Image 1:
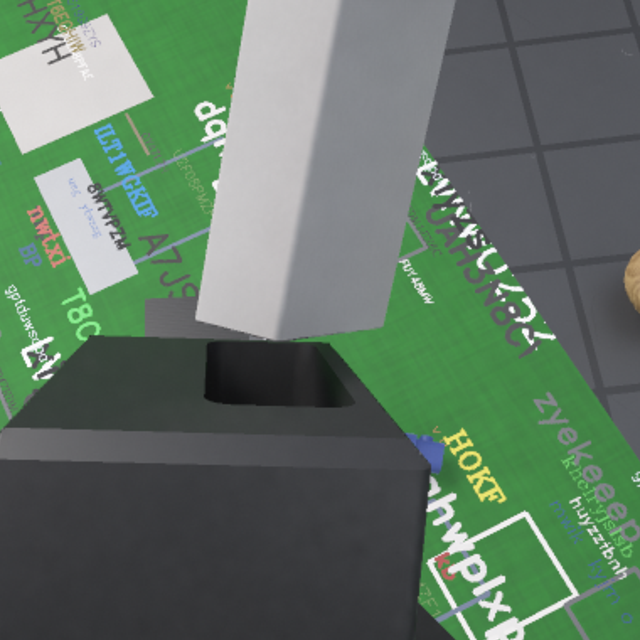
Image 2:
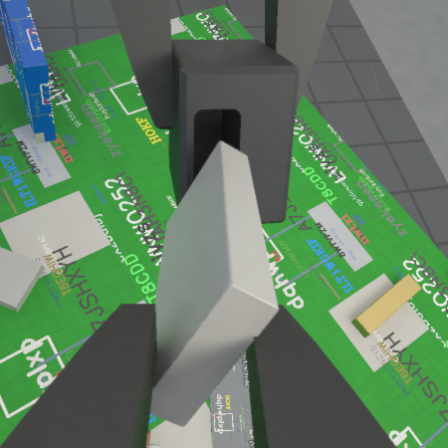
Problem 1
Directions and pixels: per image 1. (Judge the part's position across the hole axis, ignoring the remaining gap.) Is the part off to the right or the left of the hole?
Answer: It's off to the right.

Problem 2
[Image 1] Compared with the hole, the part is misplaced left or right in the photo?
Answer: Right

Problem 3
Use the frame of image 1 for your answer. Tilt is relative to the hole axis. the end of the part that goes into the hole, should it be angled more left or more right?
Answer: right

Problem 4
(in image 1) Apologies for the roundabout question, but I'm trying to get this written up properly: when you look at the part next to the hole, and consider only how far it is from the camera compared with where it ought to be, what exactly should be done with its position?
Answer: Move it closer to the camera

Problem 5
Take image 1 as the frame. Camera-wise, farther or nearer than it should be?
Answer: Farther
